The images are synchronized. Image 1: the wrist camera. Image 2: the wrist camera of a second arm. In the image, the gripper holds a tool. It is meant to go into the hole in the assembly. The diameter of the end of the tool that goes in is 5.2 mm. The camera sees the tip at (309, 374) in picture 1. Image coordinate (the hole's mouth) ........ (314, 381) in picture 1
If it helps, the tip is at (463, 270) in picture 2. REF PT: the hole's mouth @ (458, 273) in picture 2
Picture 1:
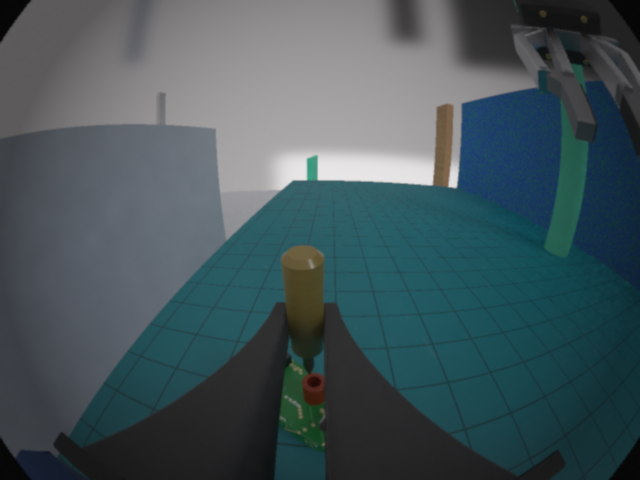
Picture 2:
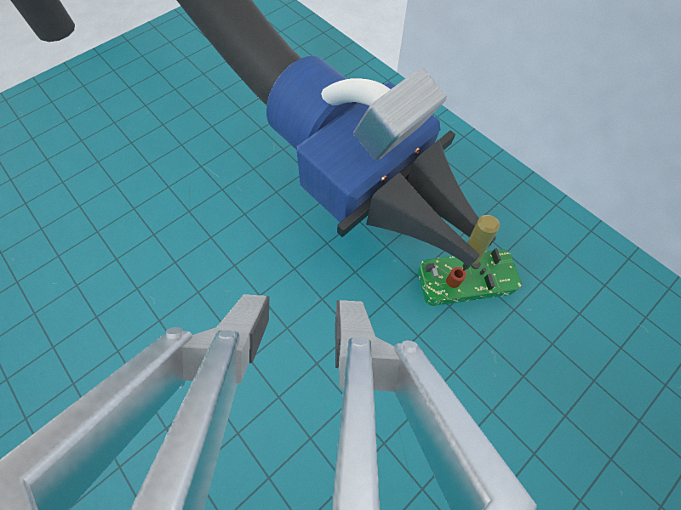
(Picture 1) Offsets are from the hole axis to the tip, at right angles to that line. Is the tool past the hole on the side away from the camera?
Yes
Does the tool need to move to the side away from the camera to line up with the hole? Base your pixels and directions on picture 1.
No
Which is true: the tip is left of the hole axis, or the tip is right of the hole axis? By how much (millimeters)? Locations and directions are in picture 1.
Left, 2.1 mm
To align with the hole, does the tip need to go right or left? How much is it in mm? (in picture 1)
Right, 2.1 mm
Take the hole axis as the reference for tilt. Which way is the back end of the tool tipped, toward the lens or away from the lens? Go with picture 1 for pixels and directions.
Toward the lens
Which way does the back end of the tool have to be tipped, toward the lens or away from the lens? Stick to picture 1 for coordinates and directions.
Away from the lens
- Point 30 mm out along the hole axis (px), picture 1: (312, 343)
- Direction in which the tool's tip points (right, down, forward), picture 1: [0.00, 0.90, 0.44]
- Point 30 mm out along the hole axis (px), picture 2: (470, 257)
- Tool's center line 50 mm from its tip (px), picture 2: (481, 236)
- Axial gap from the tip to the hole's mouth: 4.9 mm
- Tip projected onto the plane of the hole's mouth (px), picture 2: (461, 273)
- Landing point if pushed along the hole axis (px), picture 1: (309, 379)
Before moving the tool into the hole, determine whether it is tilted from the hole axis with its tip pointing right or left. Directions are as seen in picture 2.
Right
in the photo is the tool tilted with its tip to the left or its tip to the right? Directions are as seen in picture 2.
right
